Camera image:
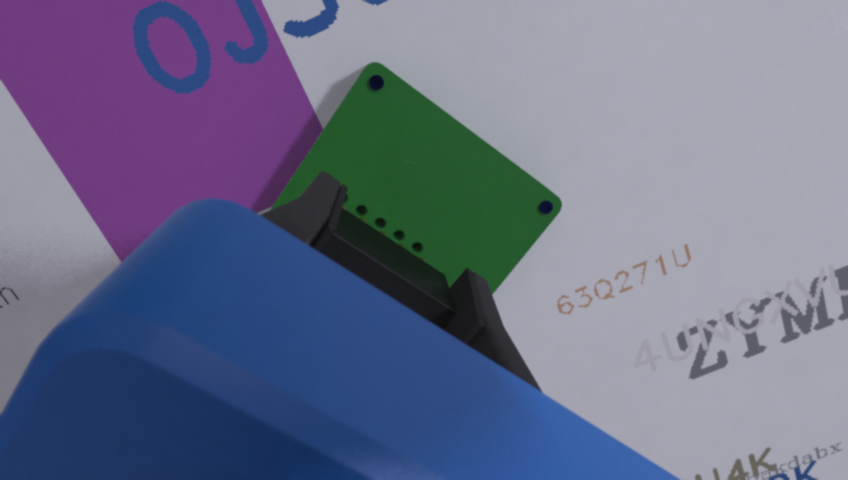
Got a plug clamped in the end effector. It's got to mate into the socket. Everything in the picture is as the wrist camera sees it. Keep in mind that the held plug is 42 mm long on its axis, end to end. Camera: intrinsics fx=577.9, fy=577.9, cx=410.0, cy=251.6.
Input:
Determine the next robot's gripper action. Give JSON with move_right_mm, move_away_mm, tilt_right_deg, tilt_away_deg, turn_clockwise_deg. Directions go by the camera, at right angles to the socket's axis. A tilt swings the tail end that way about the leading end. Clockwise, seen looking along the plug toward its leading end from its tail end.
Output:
{"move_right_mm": -0.2, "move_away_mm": 0.2, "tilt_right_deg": 0, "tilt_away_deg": 0, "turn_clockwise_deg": 0}
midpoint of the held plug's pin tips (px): (381,235)
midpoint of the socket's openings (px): (380,223)
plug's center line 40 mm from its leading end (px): (384,282)
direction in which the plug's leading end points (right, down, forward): [-0.07, -0.34, 0.94]
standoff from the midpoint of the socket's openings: 14.1 mm
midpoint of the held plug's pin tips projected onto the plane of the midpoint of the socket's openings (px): (380,222)
